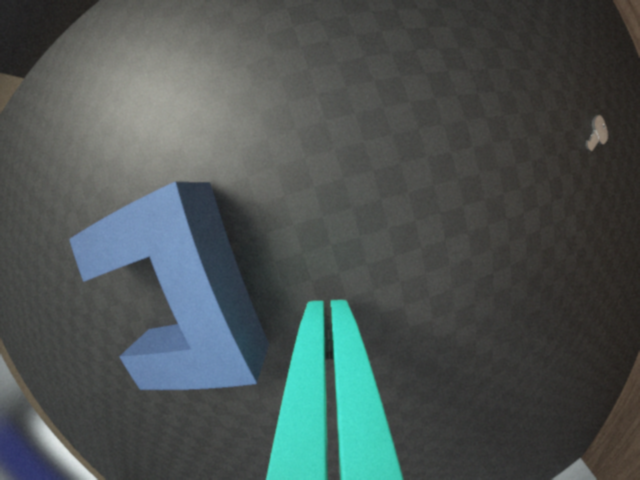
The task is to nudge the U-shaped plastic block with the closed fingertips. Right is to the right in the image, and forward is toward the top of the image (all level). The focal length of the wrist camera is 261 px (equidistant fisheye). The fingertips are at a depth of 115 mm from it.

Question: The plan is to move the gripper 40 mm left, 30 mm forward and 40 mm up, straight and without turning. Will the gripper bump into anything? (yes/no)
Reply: no

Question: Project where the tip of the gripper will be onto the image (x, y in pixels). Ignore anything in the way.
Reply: (193, 266)
